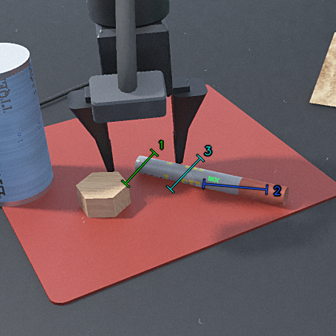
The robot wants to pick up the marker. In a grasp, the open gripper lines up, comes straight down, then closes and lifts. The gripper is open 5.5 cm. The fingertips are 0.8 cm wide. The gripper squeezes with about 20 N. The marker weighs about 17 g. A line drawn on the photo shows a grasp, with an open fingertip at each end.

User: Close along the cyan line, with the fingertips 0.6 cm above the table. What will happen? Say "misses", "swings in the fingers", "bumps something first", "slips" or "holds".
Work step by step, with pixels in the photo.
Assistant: Open fingertips: [170, 189] and [200, 158]
Way in: clear.
The fingers overlap it by 1.0 cm from their tips.
Width at the pads: 1.5 cm
Once gripped, the pads press on it head-on.
Weight: about 17 g
Center of mass: [209, 179], 2.5 cm horizontally from the middle of where it's gripped
The pads can hold that.
Answer: holds
